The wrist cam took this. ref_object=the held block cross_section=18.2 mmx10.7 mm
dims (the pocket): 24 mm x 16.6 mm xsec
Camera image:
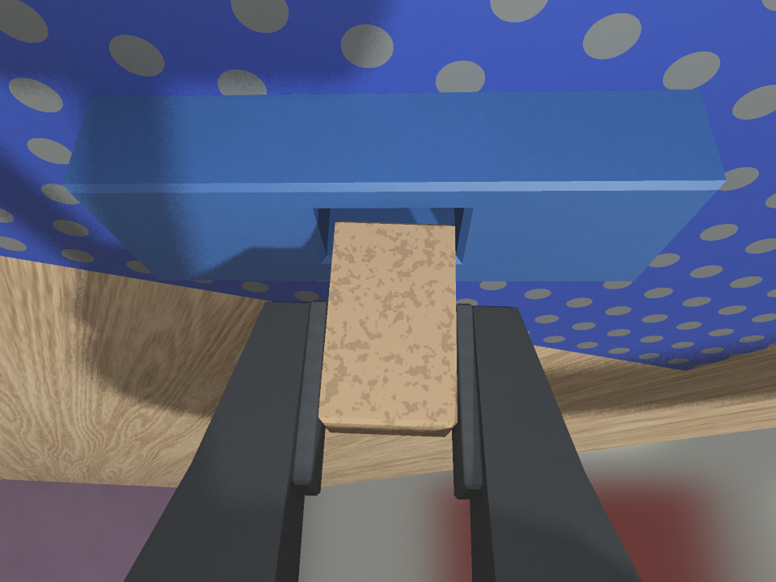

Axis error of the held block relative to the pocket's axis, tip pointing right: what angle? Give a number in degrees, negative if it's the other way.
1.1
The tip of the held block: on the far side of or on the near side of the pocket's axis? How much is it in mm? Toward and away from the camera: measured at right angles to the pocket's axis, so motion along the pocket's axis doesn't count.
Near side, 4.1 mm
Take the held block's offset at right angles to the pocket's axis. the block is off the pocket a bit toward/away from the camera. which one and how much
toward, 4.1 mm
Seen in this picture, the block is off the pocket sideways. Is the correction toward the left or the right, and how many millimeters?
Toward the left, 0.9 mm
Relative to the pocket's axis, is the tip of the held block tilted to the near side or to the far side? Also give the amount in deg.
Near side, 1.3°
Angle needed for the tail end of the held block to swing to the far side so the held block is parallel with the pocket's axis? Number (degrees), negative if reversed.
-1.3
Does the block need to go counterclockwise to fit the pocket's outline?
Yes
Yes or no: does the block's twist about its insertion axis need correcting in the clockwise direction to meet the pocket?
No
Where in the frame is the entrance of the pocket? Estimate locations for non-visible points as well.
[389, 238]
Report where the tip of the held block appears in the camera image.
[394, 237]
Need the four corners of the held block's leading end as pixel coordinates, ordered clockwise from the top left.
[340, 220], [450, 224], [444, 252], [344, 249]
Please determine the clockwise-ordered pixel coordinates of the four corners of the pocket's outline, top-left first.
[311, 212], [465, 212], [456, 261], [326, 261]
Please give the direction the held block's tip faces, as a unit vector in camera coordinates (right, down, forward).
[0.04, -0.92, 0.39]
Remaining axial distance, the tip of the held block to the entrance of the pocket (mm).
2.1 mm
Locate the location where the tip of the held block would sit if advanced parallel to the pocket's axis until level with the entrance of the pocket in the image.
[394, 226]
